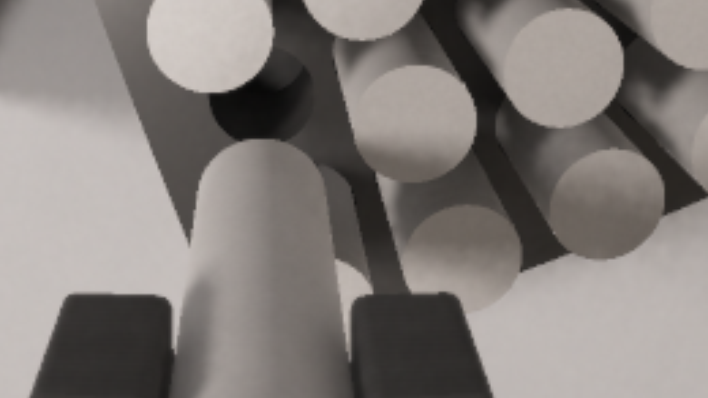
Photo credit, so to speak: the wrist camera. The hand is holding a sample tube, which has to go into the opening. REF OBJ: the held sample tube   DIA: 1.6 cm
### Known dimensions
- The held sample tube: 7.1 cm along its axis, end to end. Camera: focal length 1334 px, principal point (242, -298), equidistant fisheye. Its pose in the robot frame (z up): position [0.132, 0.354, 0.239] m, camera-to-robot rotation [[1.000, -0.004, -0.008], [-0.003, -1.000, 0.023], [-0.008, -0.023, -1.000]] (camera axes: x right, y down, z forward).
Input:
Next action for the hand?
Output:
Move the sample tube 1.1 mm toward the camera. Then guide it straight in.

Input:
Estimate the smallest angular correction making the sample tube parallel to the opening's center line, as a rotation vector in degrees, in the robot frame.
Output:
[0, 0, 0]

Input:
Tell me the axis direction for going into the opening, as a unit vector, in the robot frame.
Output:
[0.00, 0.00, -1.00]

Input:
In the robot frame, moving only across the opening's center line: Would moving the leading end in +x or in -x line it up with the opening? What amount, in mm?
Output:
+x, 0.3 mm

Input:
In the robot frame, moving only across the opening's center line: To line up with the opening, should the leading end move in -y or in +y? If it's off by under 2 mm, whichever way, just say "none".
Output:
none

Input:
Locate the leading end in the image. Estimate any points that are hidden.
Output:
(261, 195)

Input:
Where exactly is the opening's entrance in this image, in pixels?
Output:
(261, 96)

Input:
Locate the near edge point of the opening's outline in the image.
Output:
(260, 45)

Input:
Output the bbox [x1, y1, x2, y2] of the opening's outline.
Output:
[208, 45, 314, 146]

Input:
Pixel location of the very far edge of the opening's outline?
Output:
(263, 146)

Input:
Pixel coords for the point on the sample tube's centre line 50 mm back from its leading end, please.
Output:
(261, 376)

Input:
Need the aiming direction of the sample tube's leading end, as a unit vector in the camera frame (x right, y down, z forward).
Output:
[0.01, 0.02, 1.00]

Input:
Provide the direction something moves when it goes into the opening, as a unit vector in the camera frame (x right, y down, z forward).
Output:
[0.01, 0.02, 1.00]

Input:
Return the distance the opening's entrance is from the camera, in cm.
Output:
21.2 cm

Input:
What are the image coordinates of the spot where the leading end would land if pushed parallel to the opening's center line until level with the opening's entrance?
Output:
(259, 103)

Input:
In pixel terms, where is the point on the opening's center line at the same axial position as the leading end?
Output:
(264, 187)

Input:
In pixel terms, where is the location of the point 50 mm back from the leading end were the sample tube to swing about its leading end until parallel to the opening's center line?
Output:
(264, 376)
